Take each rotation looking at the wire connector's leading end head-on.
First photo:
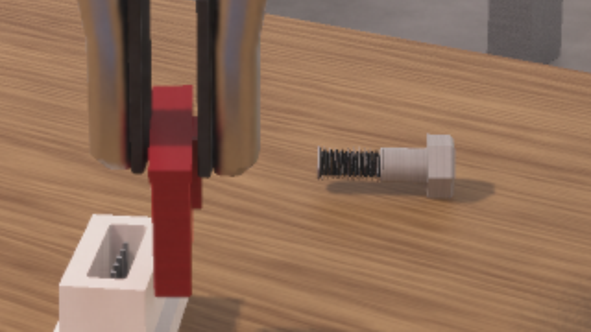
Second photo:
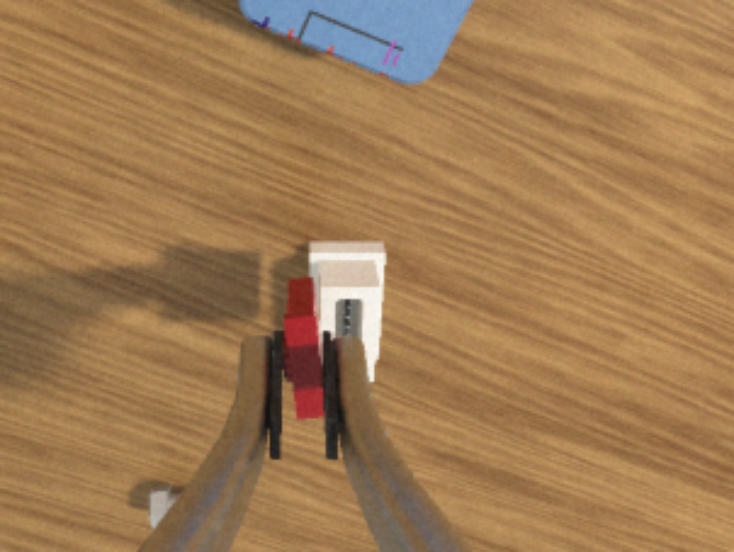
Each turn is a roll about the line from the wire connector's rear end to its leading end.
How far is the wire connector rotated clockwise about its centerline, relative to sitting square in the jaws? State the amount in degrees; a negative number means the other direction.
7
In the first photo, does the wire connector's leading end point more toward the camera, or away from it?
Away
